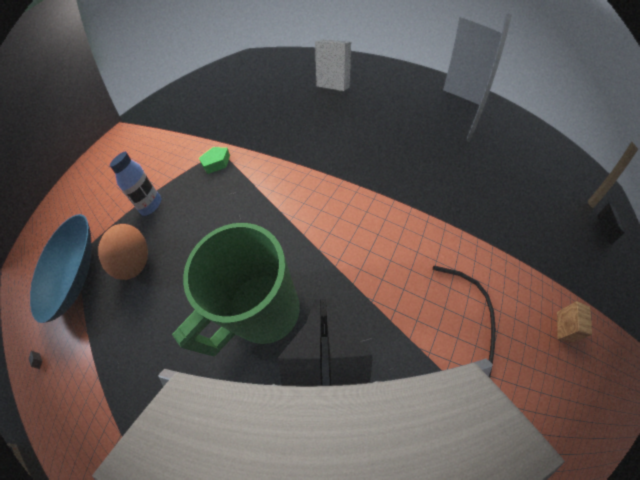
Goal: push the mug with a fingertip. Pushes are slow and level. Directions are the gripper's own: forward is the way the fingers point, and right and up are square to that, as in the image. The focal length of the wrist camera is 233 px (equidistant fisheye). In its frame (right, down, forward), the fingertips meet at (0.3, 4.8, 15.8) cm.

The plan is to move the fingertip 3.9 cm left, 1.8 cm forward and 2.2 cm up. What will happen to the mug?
It slides, and turns counterclockwise by about 20° (seen from above).
